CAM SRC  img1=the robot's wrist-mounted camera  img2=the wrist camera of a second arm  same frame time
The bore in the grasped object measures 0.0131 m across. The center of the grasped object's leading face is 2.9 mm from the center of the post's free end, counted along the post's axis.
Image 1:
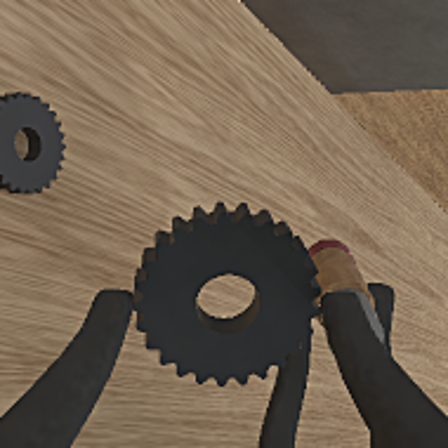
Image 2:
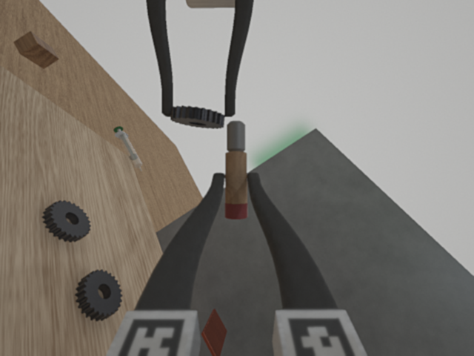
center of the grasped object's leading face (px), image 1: (224, 290)
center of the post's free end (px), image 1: (356, 340)
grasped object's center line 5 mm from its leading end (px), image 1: (226, 299)
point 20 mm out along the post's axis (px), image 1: (371, 379)
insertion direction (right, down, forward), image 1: [0.06, -0.37, 0.93]
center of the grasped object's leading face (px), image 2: (197, 123)
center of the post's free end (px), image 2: (235, 122)
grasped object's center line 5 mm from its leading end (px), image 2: (198, 117)
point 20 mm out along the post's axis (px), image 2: (235, 92)
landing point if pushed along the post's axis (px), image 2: (197, 127)
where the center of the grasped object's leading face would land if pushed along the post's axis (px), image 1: (225, 286)
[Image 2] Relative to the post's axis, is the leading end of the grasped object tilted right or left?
left
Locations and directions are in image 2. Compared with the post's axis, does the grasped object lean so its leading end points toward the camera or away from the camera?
away
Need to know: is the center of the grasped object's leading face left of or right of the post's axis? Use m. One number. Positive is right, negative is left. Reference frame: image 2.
-0.027
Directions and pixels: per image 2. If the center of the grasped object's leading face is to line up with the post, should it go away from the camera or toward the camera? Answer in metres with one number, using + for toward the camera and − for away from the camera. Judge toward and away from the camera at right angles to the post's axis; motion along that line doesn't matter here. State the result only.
0.017
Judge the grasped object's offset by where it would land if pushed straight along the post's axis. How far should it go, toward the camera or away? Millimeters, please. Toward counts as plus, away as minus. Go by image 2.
+17 mm
